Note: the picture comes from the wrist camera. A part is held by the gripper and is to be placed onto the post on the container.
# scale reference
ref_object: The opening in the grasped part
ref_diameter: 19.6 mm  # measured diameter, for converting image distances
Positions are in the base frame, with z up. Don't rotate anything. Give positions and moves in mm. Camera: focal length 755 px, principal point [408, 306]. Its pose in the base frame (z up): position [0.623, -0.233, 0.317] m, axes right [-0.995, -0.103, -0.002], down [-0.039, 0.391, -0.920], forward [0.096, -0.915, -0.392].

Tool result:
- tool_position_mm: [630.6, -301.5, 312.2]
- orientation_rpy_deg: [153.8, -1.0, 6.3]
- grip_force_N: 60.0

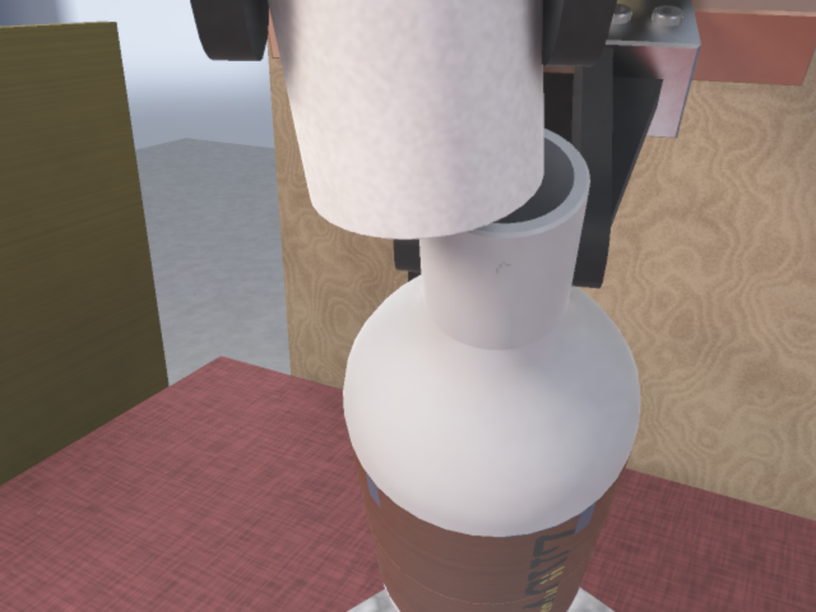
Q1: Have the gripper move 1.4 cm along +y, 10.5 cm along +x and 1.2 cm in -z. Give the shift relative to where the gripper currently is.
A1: [105.0, 14.0, -12.0]
